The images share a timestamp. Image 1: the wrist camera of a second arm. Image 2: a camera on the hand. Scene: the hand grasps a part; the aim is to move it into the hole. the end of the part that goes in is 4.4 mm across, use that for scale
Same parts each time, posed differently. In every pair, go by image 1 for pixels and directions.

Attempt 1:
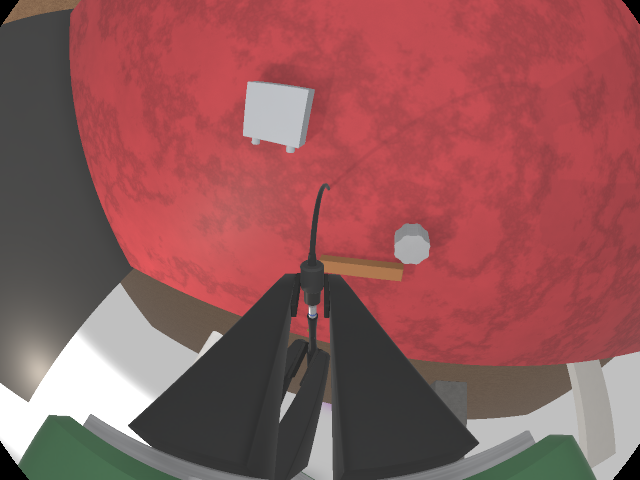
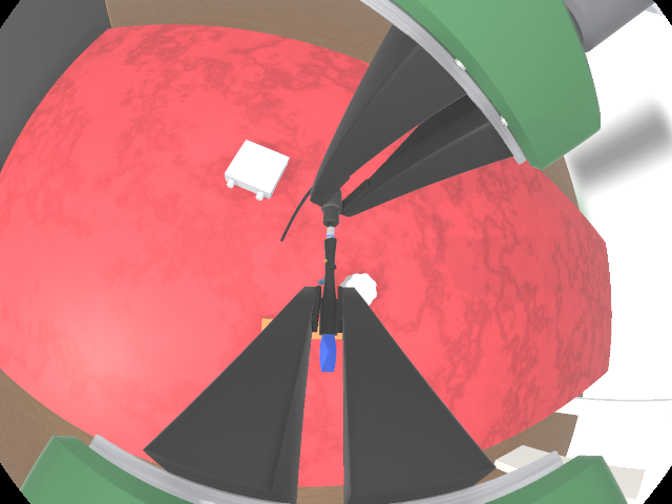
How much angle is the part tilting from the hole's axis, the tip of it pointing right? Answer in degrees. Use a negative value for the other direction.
0
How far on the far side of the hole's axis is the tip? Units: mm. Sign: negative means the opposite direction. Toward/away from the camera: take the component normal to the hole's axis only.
0.0
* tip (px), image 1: (312, 305)
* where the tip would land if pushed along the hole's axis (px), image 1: (312, 301)
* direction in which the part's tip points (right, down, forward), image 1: [0.01, -0.92, -0.39]

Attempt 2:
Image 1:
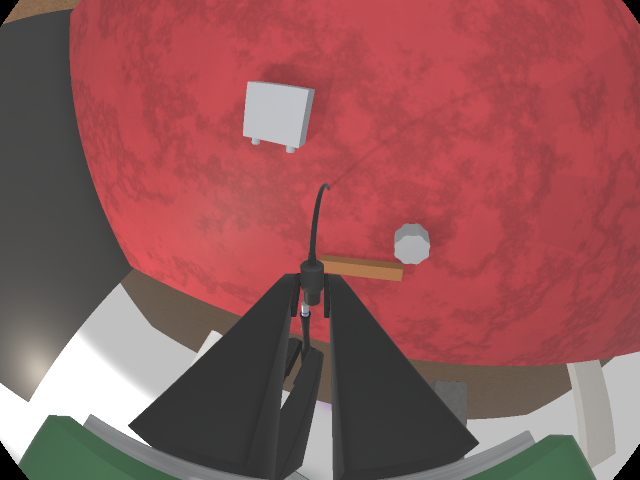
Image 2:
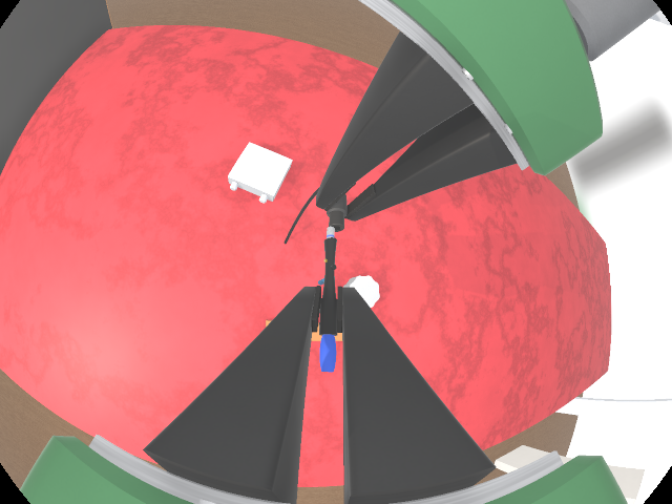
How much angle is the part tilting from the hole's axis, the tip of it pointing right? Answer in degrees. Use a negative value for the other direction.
0
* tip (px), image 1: (305, 303)
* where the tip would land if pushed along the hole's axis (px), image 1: (304, 301)
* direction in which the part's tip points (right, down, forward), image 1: [0.01, -0.92, -0.39]

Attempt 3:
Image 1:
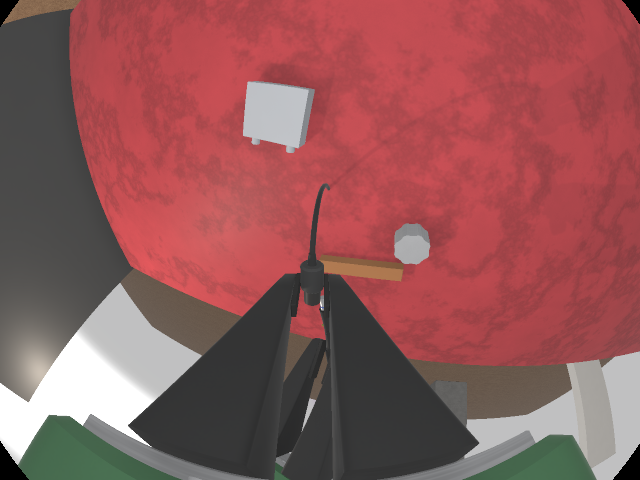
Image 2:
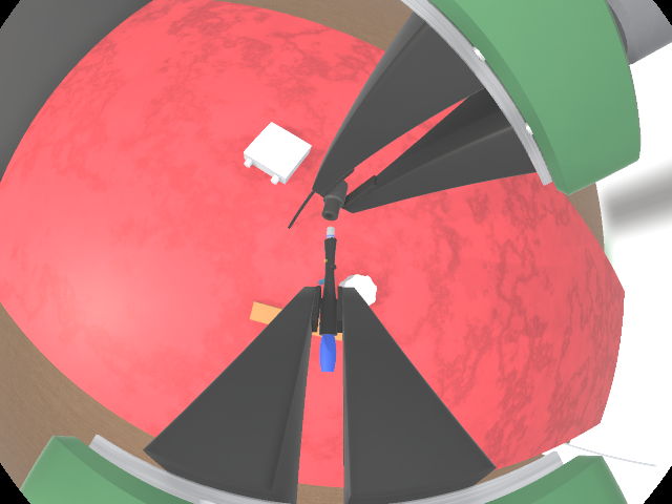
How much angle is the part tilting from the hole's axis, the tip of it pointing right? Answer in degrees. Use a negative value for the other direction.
-9
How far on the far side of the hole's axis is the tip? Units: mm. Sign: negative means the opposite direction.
6.3
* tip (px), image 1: (322, 297)
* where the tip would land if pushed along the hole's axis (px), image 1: (322, 294)
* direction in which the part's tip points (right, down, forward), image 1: [-0.14, -0.95, -0.28]

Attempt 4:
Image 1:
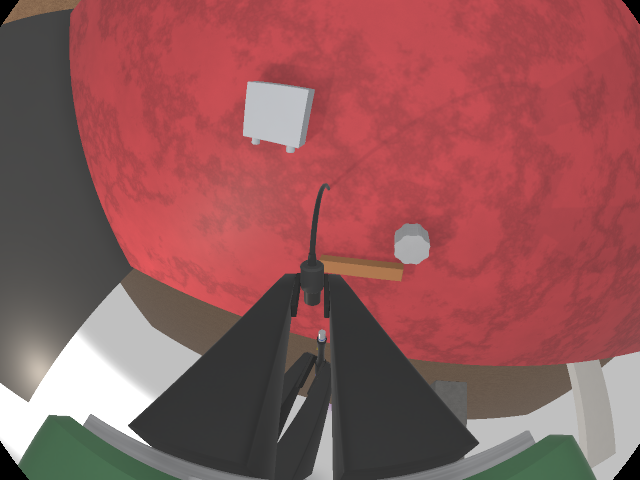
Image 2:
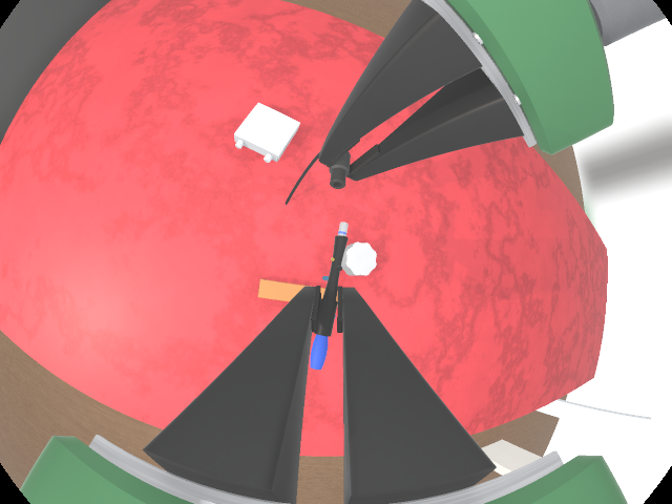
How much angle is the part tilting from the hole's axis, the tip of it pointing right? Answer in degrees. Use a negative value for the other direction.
0
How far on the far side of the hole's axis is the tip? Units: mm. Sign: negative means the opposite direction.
-1.9
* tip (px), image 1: (322, 332)
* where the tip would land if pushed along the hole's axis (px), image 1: (322, 303)
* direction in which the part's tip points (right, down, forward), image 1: [0.02, -0.85, -0.53]

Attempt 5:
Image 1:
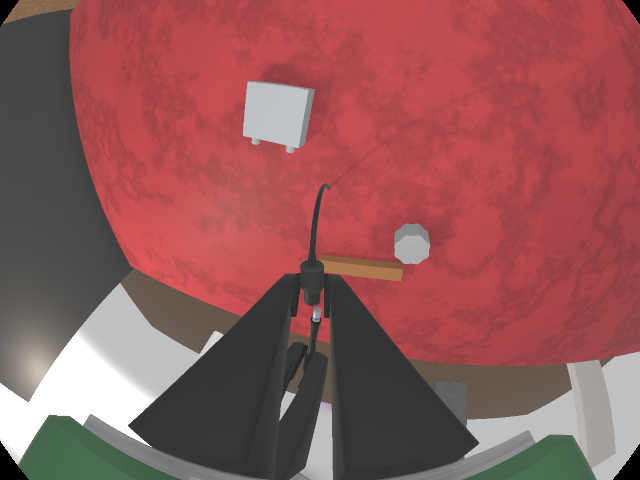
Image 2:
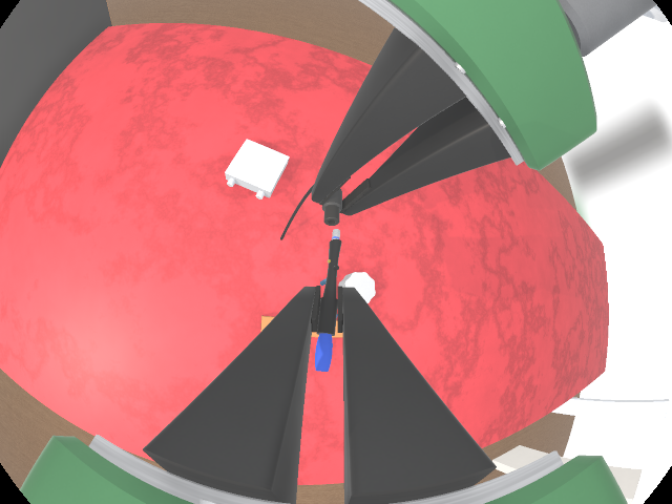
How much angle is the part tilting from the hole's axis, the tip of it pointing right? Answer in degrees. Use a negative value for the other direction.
6
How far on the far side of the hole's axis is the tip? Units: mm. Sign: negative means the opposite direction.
-1.0
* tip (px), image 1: (317, 309)
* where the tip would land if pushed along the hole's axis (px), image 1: (317, 302)
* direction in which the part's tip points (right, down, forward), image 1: [0.11, -0.92, -0.38]
